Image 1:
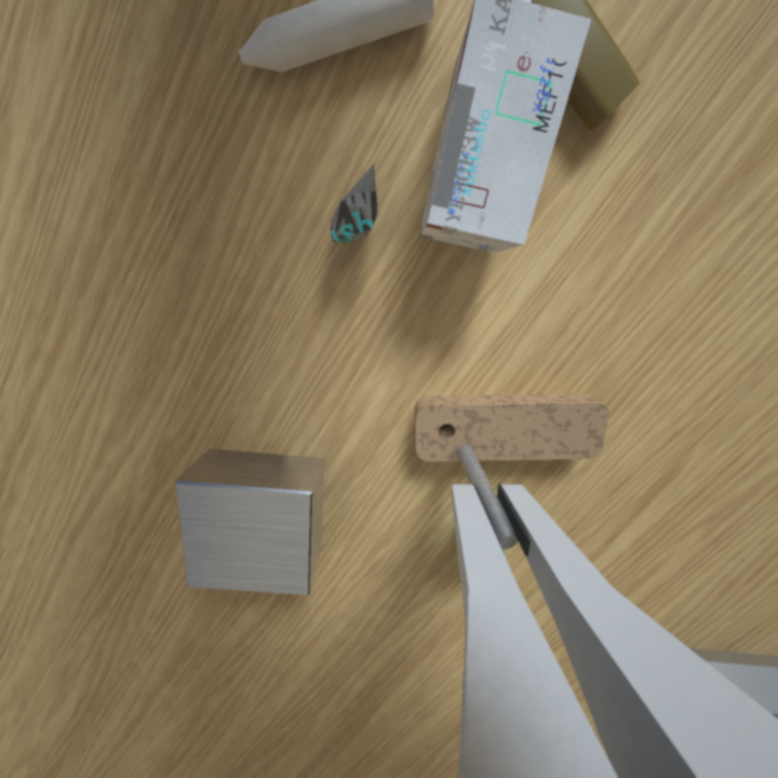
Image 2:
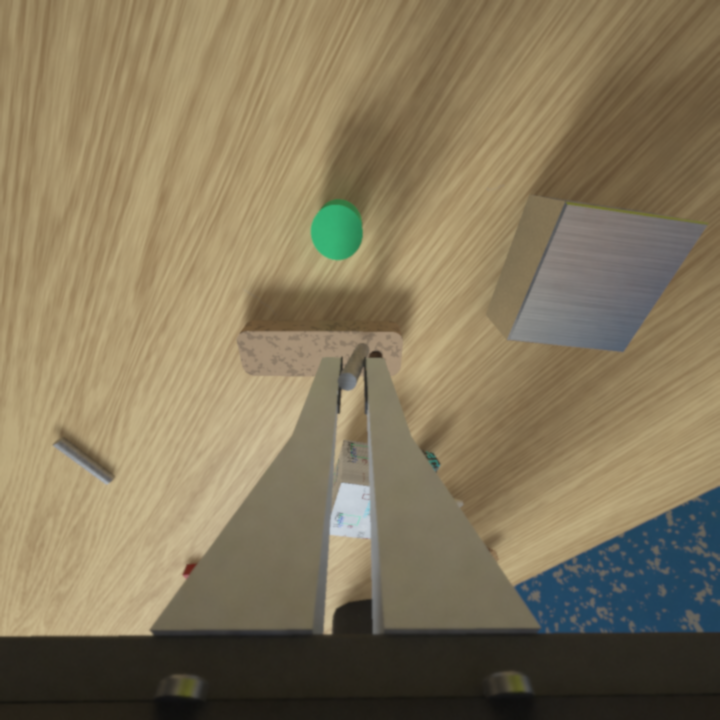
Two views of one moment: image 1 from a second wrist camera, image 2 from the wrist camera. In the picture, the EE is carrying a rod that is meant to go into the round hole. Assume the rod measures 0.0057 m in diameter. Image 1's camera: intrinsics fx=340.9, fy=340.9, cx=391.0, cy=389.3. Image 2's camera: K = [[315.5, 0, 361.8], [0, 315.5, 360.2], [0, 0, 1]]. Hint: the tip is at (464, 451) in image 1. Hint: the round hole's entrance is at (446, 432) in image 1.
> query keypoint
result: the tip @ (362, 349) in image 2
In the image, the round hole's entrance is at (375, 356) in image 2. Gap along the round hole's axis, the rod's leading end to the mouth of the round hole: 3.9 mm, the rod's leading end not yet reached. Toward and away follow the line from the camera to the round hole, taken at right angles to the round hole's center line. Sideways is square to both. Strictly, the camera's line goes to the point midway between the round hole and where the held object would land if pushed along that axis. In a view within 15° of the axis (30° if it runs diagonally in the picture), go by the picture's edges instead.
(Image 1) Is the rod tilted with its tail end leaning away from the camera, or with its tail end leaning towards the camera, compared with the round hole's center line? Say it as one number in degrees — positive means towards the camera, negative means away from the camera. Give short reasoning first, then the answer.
If it were straight, the rod would be seen about 31° from end-on
It's seen about 47° from end-on
Its tail end leans 47 - 31 = 16° away from the camera, so its tip points towards the camera
Answer: -16

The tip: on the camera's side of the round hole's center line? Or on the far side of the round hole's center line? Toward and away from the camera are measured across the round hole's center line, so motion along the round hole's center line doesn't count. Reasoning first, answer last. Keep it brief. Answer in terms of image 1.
Image 1: tip at (464, 451), round hole at (446, 432)
Image 2: tip at (362, 349), round hole at (375, 356)
Let g be the gap along the axis, d the offset away from image 1's camera, and s the offset to the right in image 1
s ≈ 3.2 mm
In image 1 it looks 8.3 mm out along the axis: 0.45 g + 0.89 d - 0.03 s = 8.3
In image 2 it looks -3.3 mm out along the axis: 0.53 g - 0.82 d + 0.22 s = -3.3
Solving: g = 4.0 mm, d = 7.4 mm
Answer: far side

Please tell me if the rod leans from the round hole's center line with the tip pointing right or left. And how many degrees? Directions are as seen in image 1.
3° left
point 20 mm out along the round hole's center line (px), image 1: (457, 460)
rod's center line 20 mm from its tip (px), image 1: (486, 496)
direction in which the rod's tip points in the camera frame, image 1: [-0.15, -0.53, 0.83]
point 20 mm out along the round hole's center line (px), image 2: (378, 385)
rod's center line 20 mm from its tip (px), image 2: (354, 365)
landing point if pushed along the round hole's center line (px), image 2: (362, 344)
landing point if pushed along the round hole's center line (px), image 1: (462, 446)

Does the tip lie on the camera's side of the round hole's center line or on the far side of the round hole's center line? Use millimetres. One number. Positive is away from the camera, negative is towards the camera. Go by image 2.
-6.2
